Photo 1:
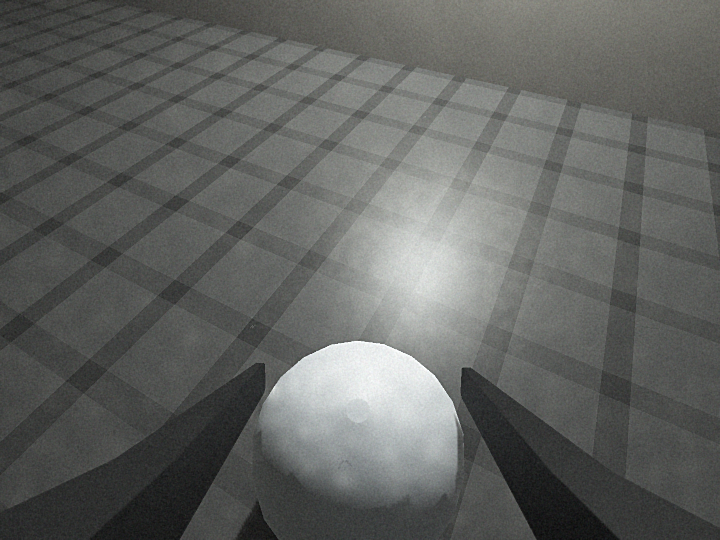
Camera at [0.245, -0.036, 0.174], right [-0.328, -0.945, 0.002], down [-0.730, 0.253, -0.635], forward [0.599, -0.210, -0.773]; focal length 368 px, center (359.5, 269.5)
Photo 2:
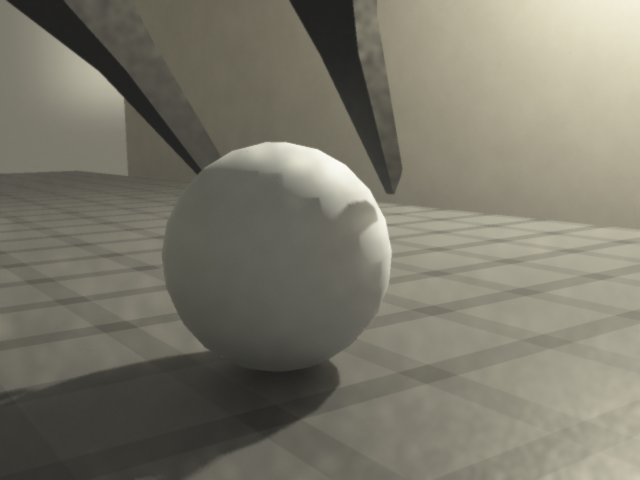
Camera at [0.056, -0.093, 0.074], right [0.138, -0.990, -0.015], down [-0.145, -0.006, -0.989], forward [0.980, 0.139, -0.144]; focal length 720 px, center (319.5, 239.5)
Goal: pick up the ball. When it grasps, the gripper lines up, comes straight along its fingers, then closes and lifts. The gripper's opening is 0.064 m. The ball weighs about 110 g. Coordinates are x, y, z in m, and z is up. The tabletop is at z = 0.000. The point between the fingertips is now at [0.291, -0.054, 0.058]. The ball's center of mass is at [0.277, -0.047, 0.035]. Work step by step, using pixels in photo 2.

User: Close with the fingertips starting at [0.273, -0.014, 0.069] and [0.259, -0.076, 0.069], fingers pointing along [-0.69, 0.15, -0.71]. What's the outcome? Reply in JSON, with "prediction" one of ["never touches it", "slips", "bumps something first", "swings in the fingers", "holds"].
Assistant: Open fingertips: [166, 150] and [362, 149]
Their height above the table: 0.069 m
Way in: clear.
The fingers overlap it by 0.008 m from their tips.
They meet a corner or a slope.
That's too steep for friction to hold.
Answer: {"prediction": "slips"}
